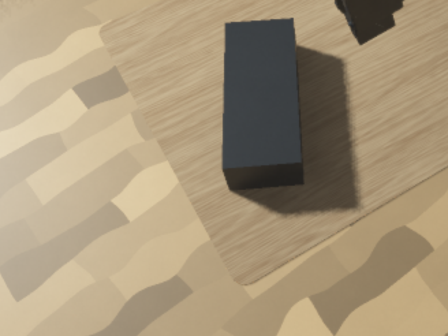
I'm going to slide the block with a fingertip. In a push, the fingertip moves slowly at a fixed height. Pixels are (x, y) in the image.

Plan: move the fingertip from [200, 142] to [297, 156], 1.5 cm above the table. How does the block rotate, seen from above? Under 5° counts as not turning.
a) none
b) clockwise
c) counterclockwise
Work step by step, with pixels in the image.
In the image, it goes mostly right.
The center of mass is at [263, 100].
The push's line passes below the center of mass.
Pushing right, below the center of mass, turns it counterclockwise.
Answer: c
